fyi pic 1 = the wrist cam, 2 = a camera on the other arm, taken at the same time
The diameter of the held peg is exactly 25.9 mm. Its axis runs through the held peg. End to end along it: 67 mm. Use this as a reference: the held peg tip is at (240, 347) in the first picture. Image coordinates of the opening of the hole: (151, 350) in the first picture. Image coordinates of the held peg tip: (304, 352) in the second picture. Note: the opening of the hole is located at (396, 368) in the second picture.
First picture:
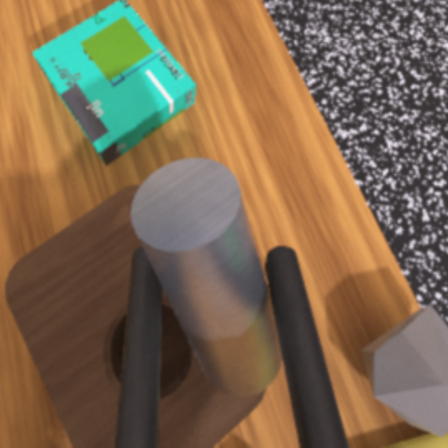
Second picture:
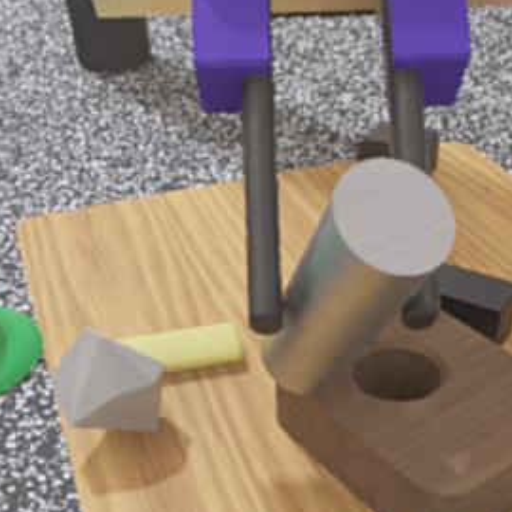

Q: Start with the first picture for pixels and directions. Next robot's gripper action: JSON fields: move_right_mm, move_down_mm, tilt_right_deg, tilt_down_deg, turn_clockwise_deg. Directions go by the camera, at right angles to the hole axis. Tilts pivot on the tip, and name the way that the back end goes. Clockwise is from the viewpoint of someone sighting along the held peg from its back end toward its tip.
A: {"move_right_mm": -27.2, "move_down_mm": 1.6, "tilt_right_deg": 15, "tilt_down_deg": 29, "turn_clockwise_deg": 0}
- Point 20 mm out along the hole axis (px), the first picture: (148, 358)
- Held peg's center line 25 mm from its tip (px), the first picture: (223, 301)
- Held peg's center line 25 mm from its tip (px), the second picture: (330, 312)
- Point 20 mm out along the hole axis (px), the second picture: (402, 310)
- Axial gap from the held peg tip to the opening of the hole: 8.3 mm
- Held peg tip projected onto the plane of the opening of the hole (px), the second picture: (304, 375)
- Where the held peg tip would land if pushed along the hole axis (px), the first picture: (236, 344)

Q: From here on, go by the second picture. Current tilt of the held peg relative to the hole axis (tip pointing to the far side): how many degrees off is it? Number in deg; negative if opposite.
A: 29.0

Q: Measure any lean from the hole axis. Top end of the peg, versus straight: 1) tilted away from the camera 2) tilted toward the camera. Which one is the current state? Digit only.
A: 2

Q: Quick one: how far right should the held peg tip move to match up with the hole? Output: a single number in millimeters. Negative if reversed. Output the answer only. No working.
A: 26.9
